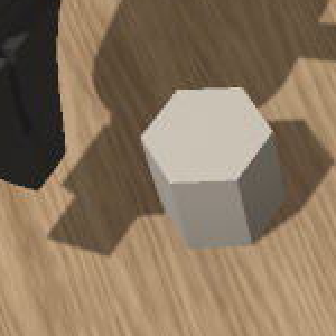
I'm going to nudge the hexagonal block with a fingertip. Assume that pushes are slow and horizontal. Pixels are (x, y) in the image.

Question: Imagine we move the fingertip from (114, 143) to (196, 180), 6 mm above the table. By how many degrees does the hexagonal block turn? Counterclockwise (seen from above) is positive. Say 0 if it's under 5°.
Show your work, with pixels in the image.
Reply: In the image, it goes mostly right.
The center of mass is at (215, 168). Projected to the push's height, it's at (220, 191).
The push's line passes through the center of mass.
Pushing right, through the center of mass, slides it with almost no turn.
Answer: 0
